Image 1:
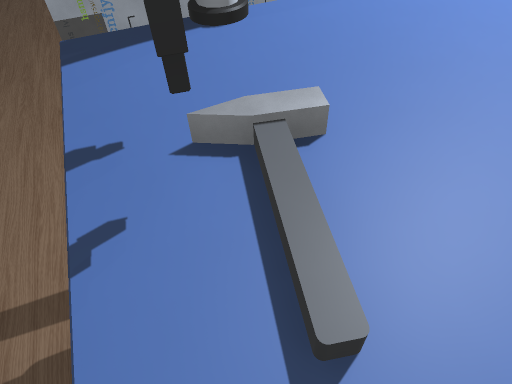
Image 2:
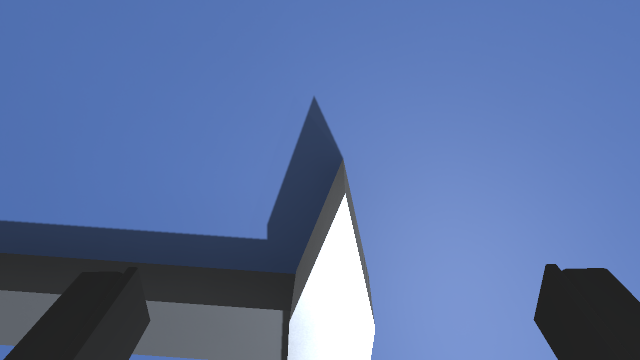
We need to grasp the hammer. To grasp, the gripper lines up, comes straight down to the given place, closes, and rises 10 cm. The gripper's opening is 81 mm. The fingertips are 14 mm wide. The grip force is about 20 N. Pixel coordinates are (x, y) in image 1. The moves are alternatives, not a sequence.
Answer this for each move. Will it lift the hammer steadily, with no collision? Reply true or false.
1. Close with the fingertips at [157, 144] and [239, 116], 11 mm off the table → false
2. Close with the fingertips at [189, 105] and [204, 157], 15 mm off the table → false
